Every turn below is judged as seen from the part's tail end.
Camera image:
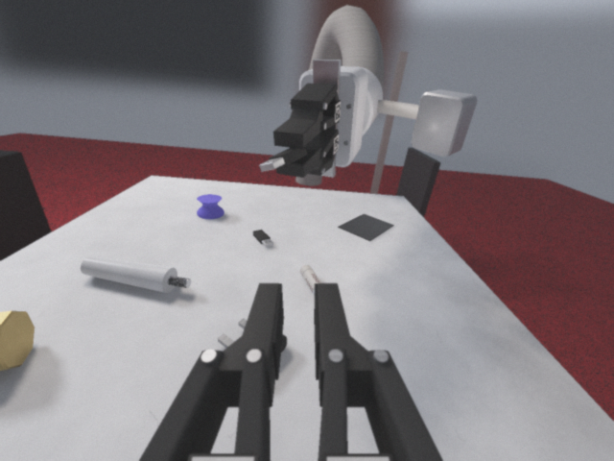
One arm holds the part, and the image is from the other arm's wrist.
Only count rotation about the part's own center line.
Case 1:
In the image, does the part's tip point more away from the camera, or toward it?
Toward
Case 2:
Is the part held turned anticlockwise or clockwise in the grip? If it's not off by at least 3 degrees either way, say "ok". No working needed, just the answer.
Clockwise
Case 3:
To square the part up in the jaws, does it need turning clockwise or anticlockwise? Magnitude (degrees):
20 degrees anticlockwise
